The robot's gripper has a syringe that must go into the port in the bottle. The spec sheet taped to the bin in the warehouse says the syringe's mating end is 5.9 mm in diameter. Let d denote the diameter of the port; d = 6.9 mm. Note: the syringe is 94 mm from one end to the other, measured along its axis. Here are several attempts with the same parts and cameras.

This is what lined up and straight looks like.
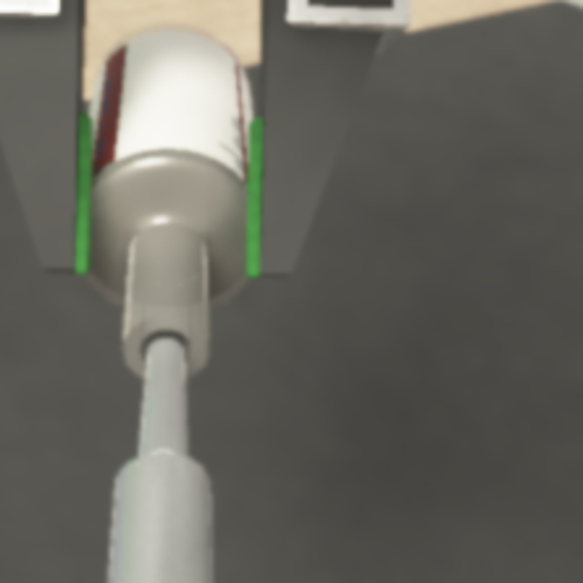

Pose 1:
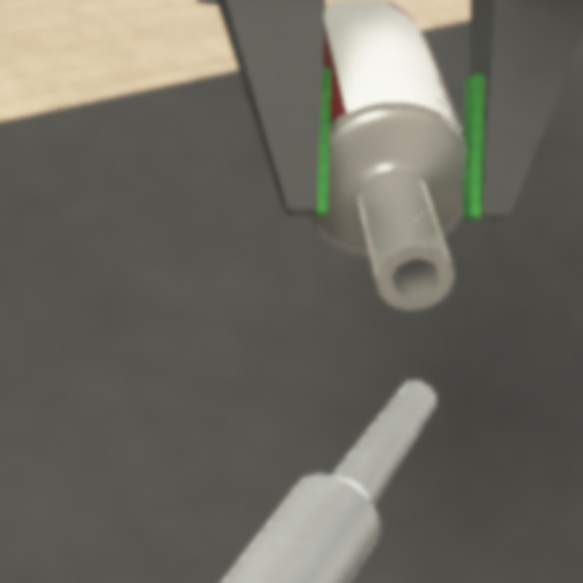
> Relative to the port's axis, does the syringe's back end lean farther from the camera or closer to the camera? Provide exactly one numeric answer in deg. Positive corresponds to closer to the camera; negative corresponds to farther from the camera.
12
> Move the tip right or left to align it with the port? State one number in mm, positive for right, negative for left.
4
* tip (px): (418, 396)

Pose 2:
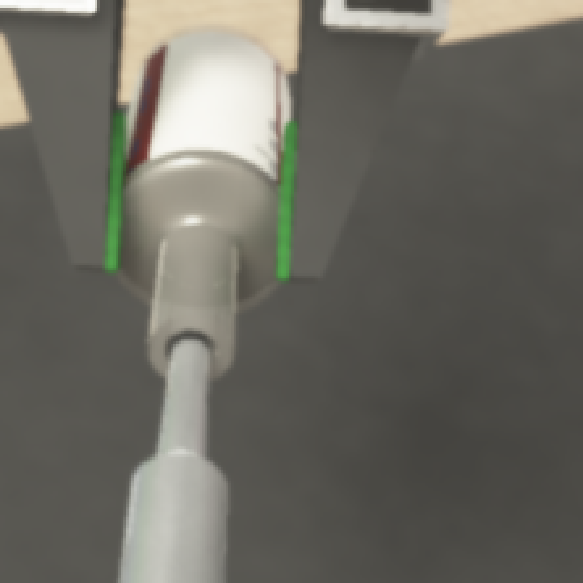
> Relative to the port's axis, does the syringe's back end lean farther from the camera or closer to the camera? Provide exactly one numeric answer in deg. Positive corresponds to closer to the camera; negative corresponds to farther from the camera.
0
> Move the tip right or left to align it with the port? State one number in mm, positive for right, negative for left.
0
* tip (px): (190, 353)

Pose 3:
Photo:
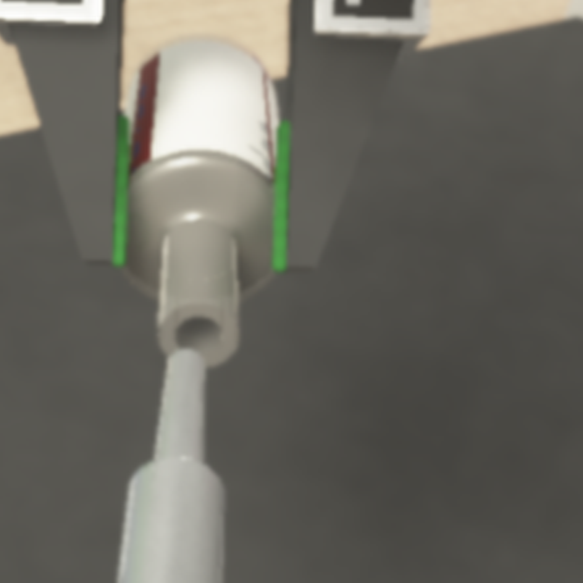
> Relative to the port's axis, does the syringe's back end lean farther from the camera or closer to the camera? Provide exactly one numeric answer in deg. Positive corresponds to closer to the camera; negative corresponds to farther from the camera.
1
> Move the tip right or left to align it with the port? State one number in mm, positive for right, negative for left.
2
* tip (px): (186, 363)

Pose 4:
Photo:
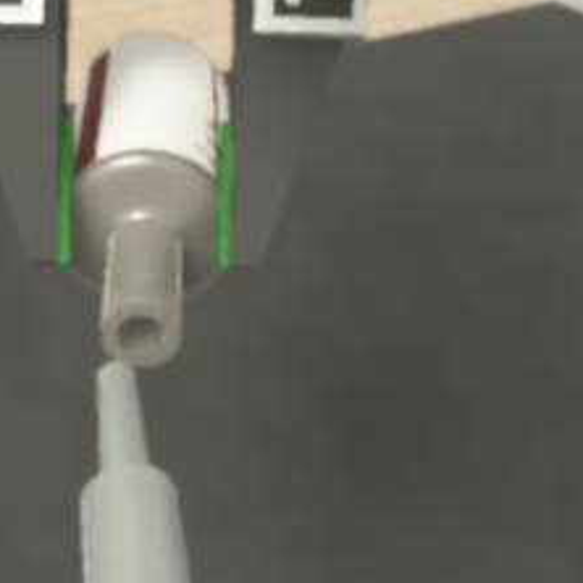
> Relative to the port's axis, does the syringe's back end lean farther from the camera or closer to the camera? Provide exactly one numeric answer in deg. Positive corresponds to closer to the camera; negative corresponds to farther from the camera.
5
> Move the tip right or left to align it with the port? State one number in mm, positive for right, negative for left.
3
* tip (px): (116, 376)

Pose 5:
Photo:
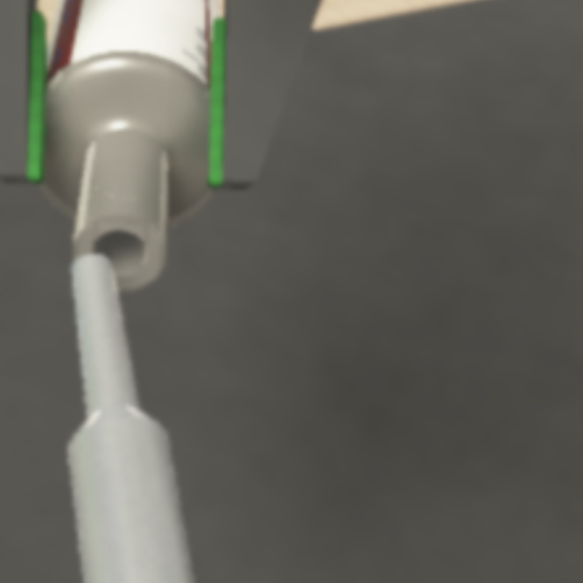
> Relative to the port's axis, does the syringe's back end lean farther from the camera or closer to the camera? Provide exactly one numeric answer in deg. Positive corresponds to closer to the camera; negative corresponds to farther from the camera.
-17
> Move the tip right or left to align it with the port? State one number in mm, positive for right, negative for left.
3
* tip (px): (92, 266)
